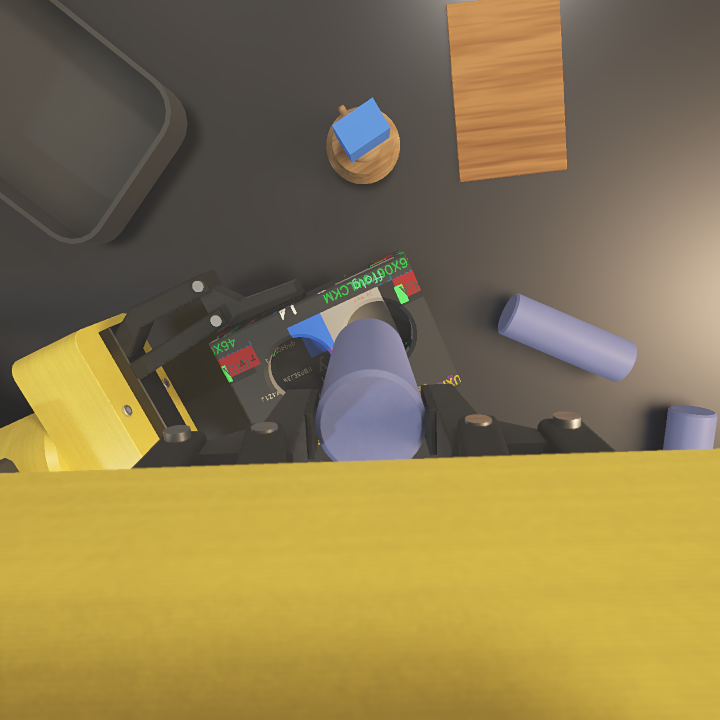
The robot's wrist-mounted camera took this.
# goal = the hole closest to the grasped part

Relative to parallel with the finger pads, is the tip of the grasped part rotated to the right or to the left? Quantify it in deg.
0 deg
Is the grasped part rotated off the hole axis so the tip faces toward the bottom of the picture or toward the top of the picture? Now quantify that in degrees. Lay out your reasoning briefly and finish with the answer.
Tip at [368, 352]
50 mm back along its center line: [370, 397]
If it were straight, that would be at [370, 397]
The difference has a component of 0.3 px toward the top of the picture
At about 3.91 px/mm, that's 0.3 / 3.91 = 0.1 mm
Its back end leans asin(0.1 / 50) = 0° that way
=> 0 deg
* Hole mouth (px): [379, 335]
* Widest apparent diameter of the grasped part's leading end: 64 px
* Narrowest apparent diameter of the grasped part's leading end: 62 px
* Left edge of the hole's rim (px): [345, 335]
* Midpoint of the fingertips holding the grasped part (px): [370, 407]
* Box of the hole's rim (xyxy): [345, 301, 413, 368]
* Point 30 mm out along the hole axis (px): [381, 352]
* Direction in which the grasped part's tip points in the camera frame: [0.01, -0.23, 0.97]
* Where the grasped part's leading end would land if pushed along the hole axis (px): [367, 336]
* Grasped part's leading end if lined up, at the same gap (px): [381, 351]
